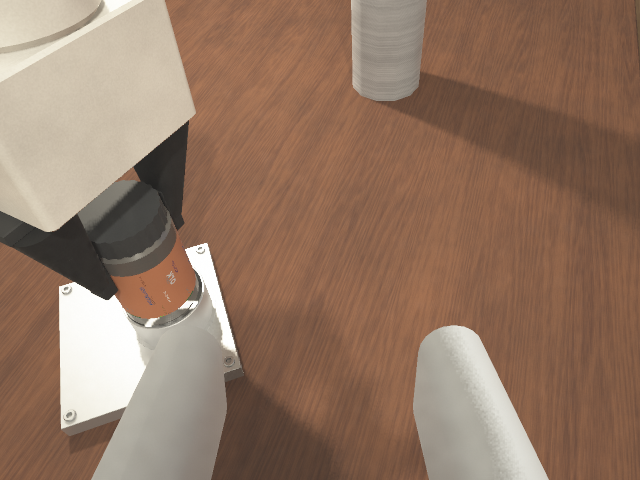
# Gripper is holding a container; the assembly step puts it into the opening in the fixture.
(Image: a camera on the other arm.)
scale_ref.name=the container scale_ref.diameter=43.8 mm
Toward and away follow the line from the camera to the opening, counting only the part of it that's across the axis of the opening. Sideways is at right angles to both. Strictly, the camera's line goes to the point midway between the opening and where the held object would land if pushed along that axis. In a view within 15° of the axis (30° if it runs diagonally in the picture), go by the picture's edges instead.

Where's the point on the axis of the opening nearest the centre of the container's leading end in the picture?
(163, 292)

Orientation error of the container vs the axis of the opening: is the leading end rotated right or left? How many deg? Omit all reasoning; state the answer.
0°

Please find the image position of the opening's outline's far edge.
(149, 267)

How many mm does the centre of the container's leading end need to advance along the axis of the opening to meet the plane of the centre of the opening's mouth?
0.2 mm

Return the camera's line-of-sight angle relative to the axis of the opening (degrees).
39

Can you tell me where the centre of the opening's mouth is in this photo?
(163, 292)

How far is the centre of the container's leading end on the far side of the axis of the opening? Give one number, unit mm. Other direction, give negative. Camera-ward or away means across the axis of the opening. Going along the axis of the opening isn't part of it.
-0.9

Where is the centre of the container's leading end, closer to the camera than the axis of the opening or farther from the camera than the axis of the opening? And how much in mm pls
0.9 mm closer

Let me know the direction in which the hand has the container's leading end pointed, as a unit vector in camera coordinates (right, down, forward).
[0.06, 0.64, 0.77]

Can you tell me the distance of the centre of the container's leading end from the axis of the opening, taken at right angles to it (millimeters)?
1.2
